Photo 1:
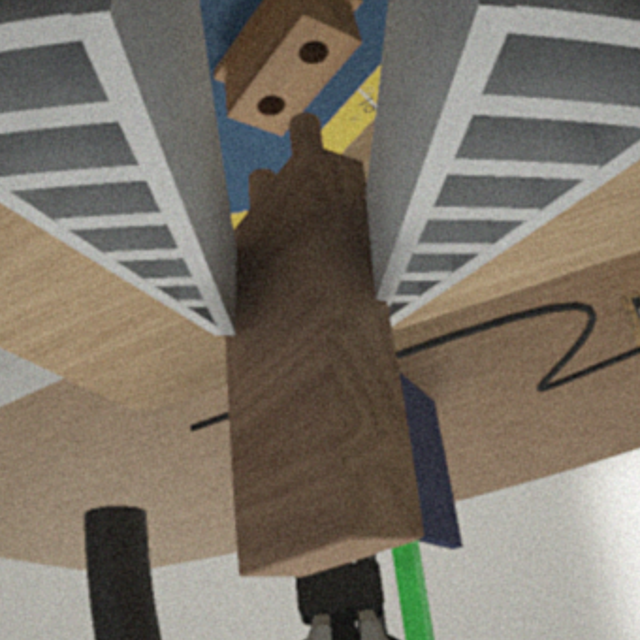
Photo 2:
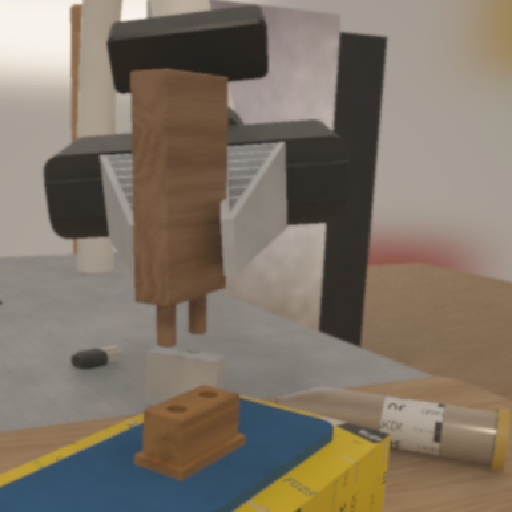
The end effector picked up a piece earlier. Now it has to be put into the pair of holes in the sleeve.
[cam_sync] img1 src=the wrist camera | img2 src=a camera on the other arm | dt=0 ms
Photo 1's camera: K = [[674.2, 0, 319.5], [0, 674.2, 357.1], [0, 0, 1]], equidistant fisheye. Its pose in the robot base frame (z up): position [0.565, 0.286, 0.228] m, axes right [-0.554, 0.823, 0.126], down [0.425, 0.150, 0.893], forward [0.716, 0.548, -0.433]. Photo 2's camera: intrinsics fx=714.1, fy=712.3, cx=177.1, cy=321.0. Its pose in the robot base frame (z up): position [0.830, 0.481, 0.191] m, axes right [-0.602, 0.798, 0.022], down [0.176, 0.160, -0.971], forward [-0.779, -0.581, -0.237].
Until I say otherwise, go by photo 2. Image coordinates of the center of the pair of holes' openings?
[193, 401]
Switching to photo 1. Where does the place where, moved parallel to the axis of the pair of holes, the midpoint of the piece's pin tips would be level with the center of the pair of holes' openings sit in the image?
[273, 82]
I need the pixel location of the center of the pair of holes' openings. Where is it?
[291, 79]
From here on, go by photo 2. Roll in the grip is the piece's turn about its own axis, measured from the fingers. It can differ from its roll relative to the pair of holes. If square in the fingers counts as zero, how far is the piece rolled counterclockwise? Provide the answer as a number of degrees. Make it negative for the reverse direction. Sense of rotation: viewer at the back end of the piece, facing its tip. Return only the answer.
-30
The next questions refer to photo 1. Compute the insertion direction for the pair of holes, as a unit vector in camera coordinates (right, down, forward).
[-0.13, -0.89, 0.43]
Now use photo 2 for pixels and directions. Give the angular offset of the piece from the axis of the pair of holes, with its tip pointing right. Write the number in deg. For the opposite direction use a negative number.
+2
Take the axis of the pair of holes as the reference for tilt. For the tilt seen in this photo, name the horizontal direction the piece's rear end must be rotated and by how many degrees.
Right, 2°
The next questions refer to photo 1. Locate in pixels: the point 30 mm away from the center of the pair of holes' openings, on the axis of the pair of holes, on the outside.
[306, 175]
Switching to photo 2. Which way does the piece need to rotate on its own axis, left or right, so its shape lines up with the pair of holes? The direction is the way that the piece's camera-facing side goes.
left
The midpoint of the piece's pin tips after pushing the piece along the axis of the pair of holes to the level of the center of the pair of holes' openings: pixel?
[180, 401]
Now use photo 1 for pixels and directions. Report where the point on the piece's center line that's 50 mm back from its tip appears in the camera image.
[303, 369]
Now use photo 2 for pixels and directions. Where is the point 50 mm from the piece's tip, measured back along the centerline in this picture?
[182, 184]
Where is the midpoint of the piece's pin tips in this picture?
[182, 338]
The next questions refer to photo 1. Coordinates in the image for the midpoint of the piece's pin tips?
[282, 149]
